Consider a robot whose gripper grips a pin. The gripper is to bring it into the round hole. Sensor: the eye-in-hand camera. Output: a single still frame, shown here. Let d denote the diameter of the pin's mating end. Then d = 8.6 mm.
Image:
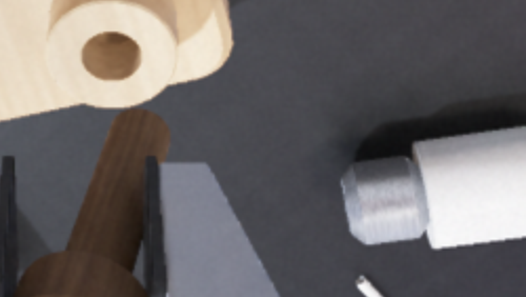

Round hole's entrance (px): (111, 56)
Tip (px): (140, 134)
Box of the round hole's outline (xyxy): [80, 31, 142, 81]
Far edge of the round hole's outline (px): (111, 81)
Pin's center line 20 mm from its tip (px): (110, 225)
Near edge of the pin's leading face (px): (141, 108)
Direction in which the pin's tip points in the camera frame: [0.22, -0.46, 0.86]
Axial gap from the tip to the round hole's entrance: 18.0 mm
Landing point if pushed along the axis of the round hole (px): (140, 58)
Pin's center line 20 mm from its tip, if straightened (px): (140, 237)

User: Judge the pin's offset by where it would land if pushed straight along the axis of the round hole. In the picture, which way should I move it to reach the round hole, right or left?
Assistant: left

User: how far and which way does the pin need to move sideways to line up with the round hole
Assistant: 4.4 mm left

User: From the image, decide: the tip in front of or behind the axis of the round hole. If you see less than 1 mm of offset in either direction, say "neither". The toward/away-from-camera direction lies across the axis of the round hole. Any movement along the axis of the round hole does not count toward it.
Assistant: neither

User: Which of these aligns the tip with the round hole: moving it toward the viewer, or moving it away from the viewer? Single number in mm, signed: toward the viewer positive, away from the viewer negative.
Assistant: 0.2

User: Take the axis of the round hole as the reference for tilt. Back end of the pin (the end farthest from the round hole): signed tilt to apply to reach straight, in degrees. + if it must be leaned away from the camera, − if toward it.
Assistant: 4.2°

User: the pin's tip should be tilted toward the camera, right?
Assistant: yes

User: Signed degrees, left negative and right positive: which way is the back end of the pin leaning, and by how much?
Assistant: -10.7°

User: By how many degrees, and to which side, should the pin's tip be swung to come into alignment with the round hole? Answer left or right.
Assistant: 10.7 degrees, left
